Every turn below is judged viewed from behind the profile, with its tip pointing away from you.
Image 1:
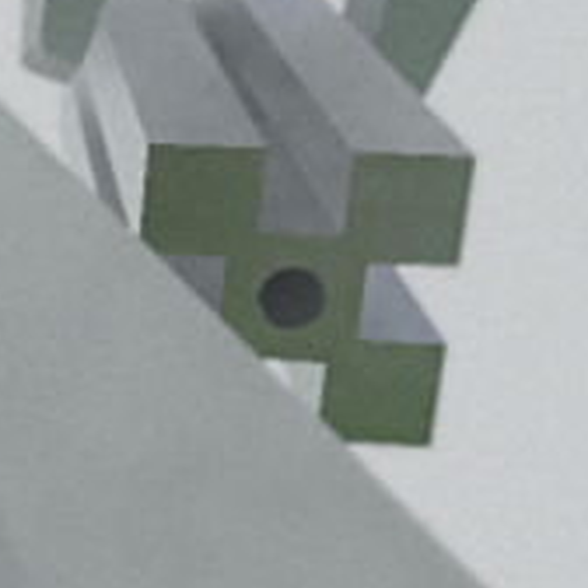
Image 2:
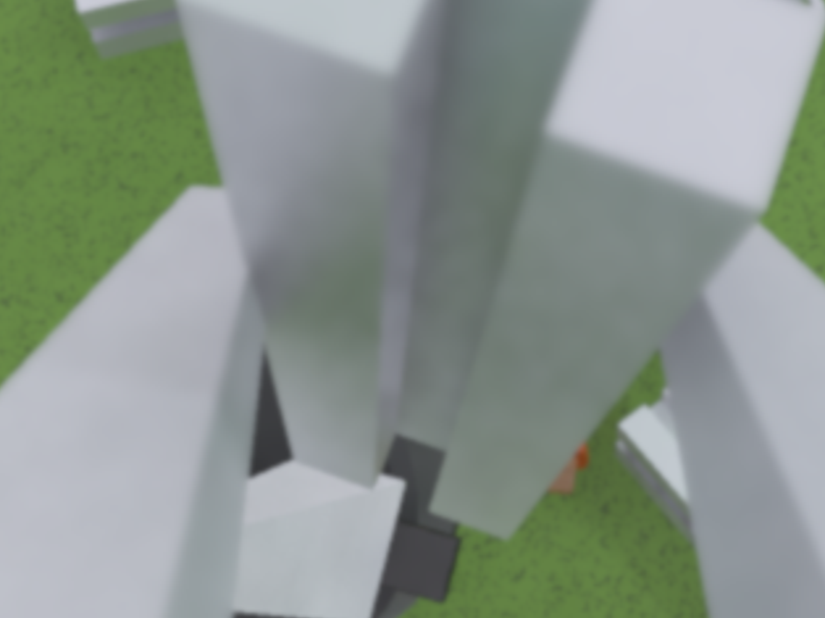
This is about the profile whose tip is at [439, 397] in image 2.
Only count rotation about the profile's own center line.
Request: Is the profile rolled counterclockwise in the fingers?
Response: no
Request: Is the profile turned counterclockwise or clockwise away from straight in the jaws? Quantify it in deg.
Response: clockwise, 19°
